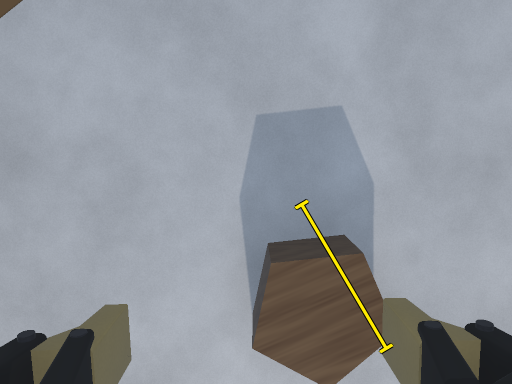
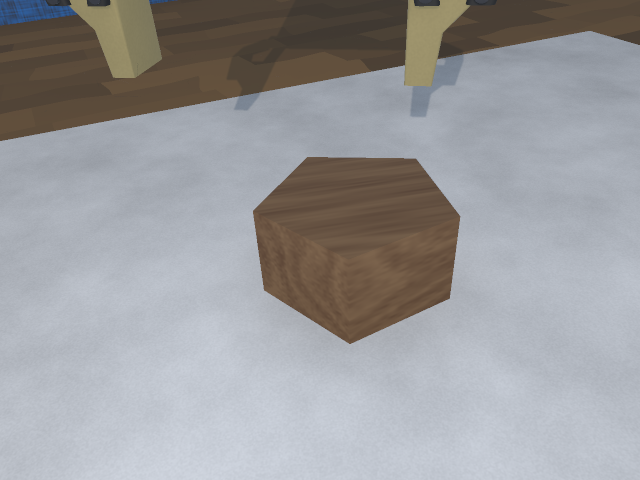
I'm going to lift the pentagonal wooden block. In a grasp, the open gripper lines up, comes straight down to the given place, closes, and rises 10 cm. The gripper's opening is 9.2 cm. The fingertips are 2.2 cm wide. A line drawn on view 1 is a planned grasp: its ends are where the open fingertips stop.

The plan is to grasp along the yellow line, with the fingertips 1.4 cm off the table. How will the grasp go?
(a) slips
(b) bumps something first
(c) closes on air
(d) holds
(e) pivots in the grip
d
